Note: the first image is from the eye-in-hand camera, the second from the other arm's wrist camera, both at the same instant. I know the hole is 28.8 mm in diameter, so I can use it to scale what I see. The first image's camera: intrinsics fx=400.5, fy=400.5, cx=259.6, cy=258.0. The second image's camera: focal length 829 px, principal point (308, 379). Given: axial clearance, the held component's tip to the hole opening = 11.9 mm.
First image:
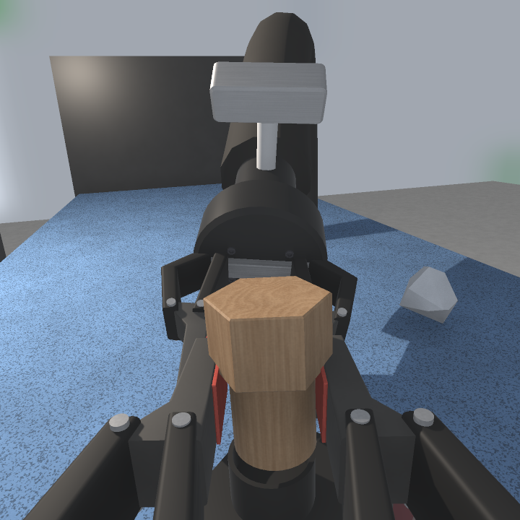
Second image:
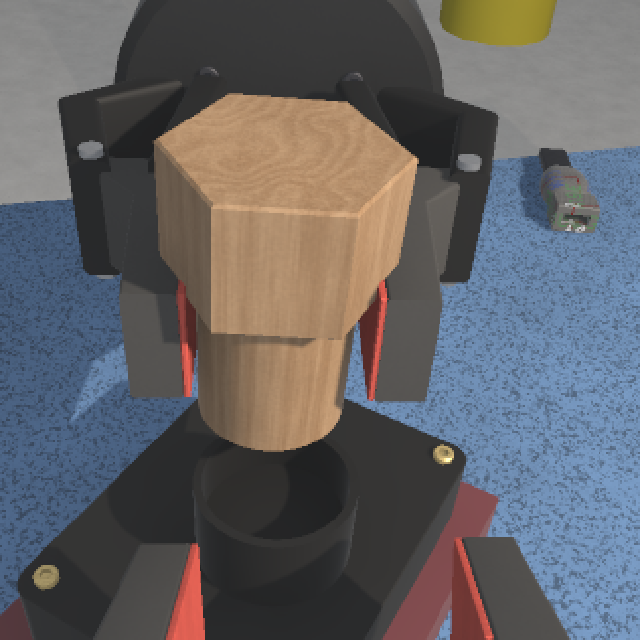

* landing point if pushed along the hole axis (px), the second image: (268, 446)
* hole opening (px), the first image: (271, 451)
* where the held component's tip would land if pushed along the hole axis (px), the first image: (276, 471)
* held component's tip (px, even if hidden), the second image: (270, 403)
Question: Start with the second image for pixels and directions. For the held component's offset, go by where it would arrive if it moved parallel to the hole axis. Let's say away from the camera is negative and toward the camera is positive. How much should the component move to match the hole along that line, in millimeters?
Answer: +8.9 mm
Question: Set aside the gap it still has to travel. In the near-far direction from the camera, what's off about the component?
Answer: It's too far from the camera.
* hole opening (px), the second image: (276, 479)
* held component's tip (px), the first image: (275, 443)
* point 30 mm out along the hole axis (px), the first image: (268, 382)
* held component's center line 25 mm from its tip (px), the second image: (276, 302)
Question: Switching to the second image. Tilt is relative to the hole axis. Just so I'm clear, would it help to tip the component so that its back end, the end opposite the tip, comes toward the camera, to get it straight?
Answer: No
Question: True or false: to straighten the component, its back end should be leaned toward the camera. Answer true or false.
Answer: false
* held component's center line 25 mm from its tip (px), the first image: (271, 379)
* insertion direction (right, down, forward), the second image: [-0.06, 0.74, 0.67]
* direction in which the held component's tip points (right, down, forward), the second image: [-0.08, 0.72, 0.69]
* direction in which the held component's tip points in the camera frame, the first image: [0.06, 0.96, 0.27]
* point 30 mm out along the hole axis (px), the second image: (282, 363)
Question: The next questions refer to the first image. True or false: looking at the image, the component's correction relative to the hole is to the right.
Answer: False
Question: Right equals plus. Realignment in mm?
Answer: -1.6 mm
